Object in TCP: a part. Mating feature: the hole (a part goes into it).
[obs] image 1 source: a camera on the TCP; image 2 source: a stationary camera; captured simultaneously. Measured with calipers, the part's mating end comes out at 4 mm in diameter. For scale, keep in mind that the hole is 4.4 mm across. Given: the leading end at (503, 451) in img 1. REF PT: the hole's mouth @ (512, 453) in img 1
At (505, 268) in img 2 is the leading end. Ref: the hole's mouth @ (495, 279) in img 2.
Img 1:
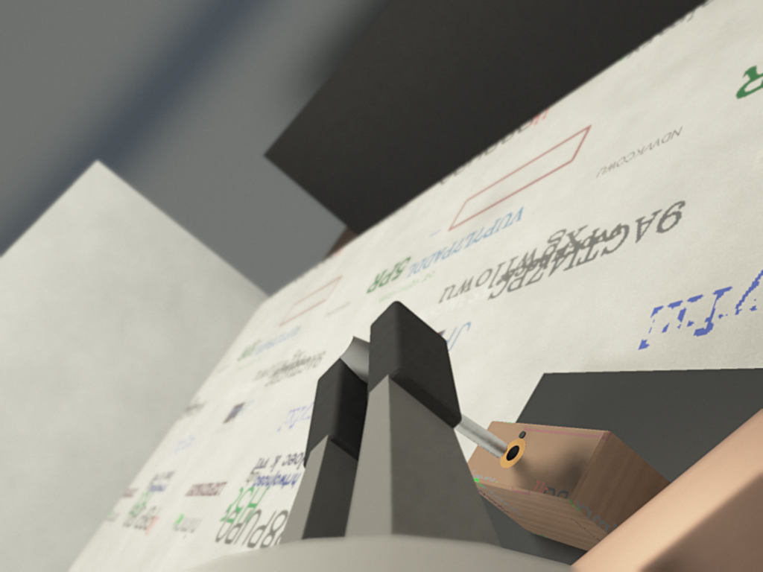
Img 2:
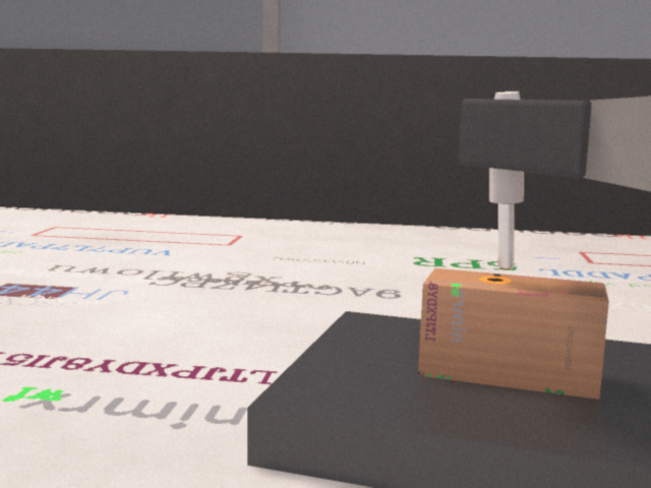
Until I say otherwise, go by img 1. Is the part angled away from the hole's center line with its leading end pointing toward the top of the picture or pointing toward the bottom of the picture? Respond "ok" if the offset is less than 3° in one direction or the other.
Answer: up
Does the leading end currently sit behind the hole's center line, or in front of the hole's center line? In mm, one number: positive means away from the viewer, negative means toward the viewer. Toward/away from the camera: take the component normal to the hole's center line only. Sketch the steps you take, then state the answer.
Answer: Img 1: leading end at (503, 451), hole at (512, 453)
Img 2: leading end at (505, 268), hole at (495, 279)
Let g be the gap along the axis, d the offset away from img 1's camera, and s the offset downward in img 1
s ≈ 1.1 mm
In img 1 it looks 1.8 mm out along the axis: 0.87 g + 0.49 d = 1.8
In img 2 it looks 2.5 mm across the axis (right is positive): -0.94 d - 0.34 s = 2.5
Solving: g = 3.8 mm, d = -3.1 mm
Answer: -3.1
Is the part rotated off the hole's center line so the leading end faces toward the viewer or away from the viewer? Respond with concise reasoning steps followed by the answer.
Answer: If it were straight, the part would be seen about 61° from end-on
It's seen about 63° from end-on
Its back end leans 63 - 61 = 2° away from the viewer, so its leading end points toward the viewer
Answer: toward
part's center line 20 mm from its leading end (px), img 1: (435, 406)
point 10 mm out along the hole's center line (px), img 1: (482, 428)
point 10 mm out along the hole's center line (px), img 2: (497, 242)
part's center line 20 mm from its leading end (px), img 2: (506, 192)
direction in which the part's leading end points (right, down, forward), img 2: [0.05, 0.97, 0.24]
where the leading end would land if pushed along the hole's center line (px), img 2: (504, 282)
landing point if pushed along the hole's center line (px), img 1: (515, 461)
